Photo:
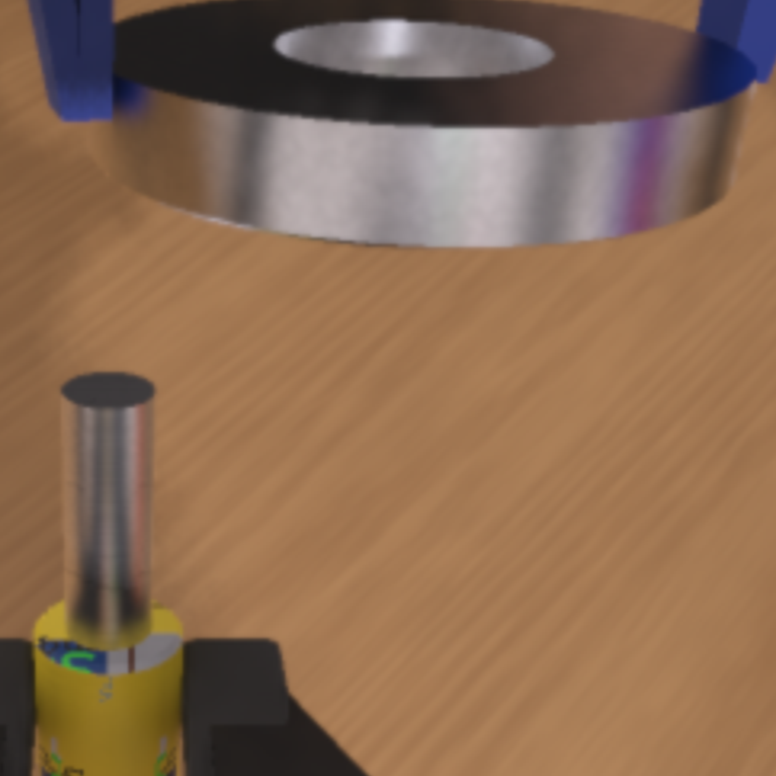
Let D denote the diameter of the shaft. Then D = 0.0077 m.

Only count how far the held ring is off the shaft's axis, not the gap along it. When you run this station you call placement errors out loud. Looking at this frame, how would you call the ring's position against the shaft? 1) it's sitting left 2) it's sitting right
2
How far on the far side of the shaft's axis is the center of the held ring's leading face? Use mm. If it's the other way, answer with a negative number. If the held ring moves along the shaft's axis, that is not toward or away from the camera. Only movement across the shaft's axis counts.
-3.8
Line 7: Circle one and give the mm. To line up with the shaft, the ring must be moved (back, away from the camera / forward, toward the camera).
Back, away from the camera, 3.8 mm
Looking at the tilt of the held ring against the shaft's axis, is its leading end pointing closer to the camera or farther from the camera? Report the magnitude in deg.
0°
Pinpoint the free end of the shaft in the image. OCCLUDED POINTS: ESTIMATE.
(108, 389)
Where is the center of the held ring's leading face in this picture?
(401, 150)
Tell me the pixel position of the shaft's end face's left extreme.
(61, 388)
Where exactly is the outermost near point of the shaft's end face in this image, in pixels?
(103, 409)
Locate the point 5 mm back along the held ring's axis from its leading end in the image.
(408, 77)
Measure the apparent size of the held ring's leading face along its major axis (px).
643
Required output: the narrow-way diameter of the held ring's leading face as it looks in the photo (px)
167
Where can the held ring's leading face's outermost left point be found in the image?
(91, 142)
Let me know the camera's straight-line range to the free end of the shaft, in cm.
11.8 cm
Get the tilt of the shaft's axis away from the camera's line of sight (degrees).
67
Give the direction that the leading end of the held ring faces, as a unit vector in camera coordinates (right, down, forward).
[0.00, 0.86, 0.51]
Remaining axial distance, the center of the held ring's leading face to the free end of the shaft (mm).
20.7 mm
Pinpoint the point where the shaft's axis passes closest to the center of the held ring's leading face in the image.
(108, 130)
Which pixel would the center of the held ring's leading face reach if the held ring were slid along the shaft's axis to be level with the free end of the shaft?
(374, 419)
